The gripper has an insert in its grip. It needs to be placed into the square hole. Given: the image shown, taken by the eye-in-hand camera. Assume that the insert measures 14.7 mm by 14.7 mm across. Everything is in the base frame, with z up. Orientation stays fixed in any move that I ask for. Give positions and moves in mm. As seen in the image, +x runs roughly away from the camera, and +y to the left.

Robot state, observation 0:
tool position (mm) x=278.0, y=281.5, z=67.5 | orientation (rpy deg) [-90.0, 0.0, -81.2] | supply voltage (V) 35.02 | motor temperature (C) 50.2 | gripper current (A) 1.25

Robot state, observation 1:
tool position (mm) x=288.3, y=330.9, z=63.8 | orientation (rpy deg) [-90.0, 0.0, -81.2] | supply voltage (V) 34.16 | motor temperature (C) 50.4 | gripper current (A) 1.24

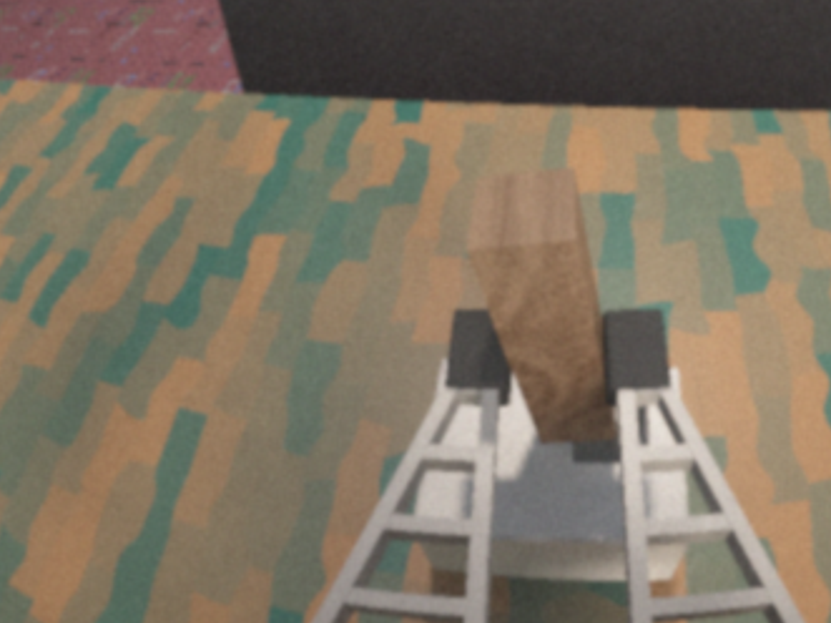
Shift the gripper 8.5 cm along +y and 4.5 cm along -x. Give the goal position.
x=243.3, y=415.9, z=63.8

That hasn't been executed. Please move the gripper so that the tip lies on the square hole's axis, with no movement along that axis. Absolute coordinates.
x=288.9, y=324.0, z=63.8

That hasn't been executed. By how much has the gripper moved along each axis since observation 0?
x=10.3, y=49.4, z=-3.7

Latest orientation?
[-90.0, 0.0, -81.2]
